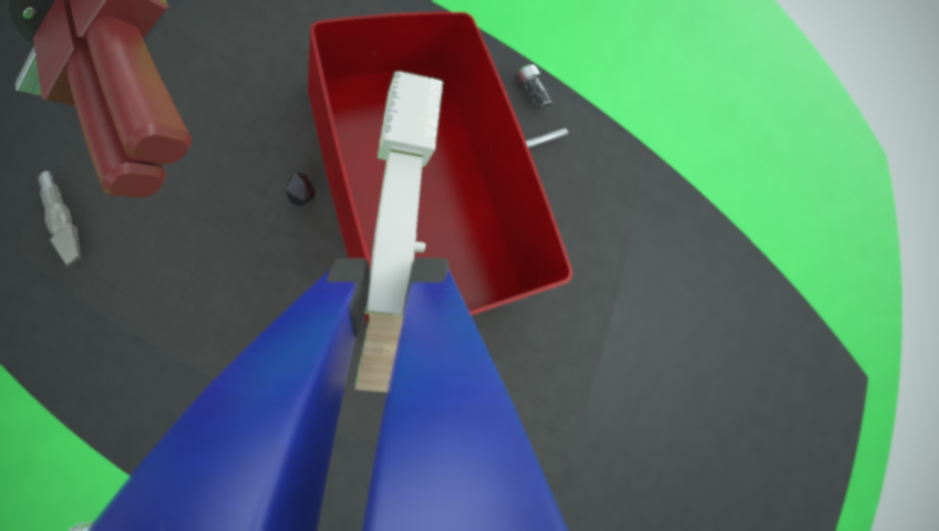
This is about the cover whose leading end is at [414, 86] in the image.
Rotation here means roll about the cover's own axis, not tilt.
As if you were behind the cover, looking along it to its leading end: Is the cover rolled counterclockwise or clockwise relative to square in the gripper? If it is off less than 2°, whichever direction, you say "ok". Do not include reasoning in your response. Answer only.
clockwise
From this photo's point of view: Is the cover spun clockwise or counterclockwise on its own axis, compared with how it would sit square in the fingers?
clockwise
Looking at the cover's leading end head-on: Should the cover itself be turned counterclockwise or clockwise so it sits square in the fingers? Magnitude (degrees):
clockwise, 19°
